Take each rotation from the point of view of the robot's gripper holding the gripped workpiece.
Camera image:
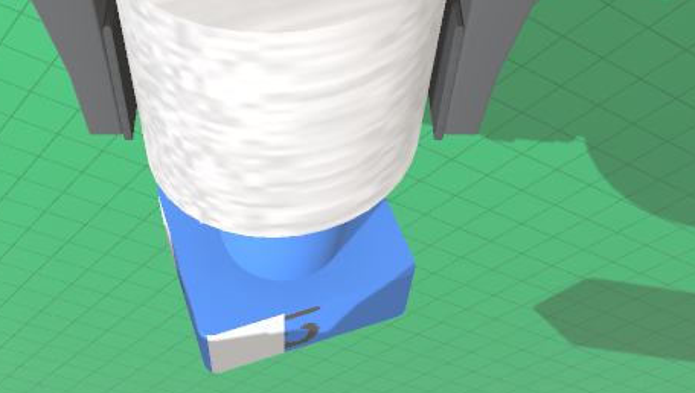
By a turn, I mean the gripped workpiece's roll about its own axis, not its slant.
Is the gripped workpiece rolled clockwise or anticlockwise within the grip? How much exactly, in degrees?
18° anticlockwise
